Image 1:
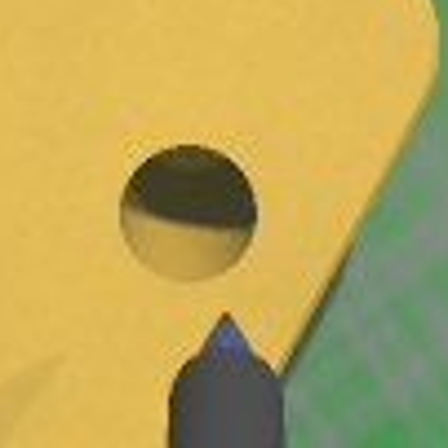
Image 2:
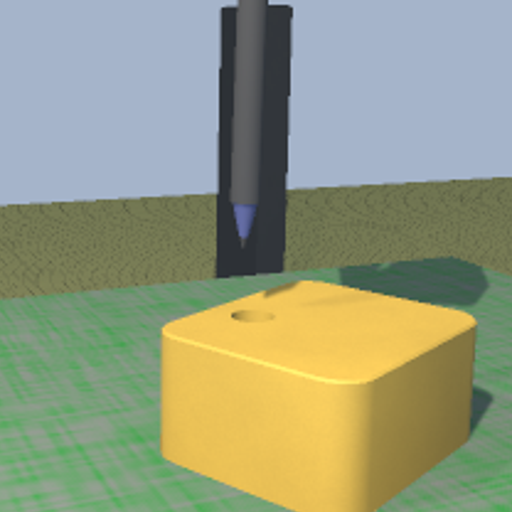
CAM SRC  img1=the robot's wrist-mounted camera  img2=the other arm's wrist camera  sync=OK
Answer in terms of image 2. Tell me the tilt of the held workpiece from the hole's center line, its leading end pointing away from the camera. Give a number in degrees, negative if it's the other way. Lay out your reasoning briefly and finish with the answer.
If it were straight, the held workpiece would be seen about 77° from end-on
It's seen about 79° from end-on
Its back end leans 79 - 77 = 2° away from the camera, so its leading end points toward the camera
Final answer: -2
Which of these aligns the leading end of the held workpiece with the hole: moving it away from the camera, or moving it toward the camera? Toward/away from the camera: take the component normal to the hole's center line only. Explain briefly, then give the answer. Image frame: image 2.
Image 2: leading end at (243,247), hole at (252,316)
Image 1: leading end at (226,317), hole at (188,213)
Let g be the gap along the axis, d the offset away from image 2's camera, and s the offset to the right in image 2
s ≈ -3.2 mm
In image 2 it looks 19.4 mm out along the axis: 0.96 g + 0.29 d = 19.4
In image 1 it looks 7.7 mm out along the axis: 0.36 g + 0.92 d + 0.16 s = 7.7
Solving: g = 19.9 mm, d = 1.2 mm
Final answer: toward
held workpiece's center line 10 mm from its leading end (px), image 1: (226,380)
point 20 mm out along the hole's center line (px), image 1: (185,310)
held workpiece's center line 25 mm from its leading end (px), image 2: (246,161)
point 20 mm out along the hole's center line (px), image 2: (254,248)
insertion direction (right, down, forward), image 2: [-0.02, 0.99, 0.16]
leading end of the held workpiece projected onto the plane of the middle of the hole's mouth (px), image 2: (241,314)
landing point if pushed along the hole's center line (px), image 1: (224,220)
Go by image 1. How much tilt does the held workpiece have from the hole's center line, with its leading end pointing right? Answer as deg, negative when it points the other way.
0
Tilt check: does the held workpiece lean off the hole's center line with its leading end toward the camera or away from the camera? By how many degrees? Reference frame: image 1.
toward, 2 degrees
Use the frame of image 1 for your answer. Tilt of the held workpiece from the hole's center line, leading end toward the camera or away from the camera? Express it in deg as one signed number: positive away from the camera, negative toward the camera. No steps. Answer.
-2
